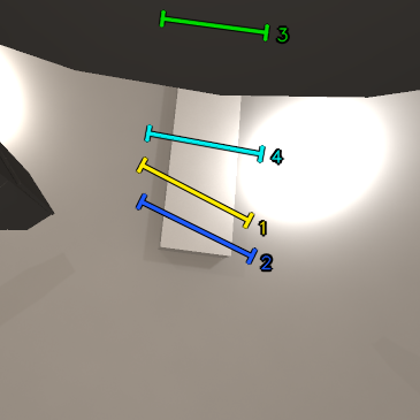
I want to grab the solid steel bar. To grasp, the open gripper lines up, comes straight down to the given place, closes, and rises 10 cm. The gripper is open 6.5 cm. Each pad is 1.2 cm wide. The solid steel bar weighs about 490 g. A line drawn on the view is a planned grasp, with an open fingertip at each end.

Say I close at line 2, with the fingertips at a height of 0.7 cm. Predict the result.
It swings in the fingers, since they grip too far from its center of mass.
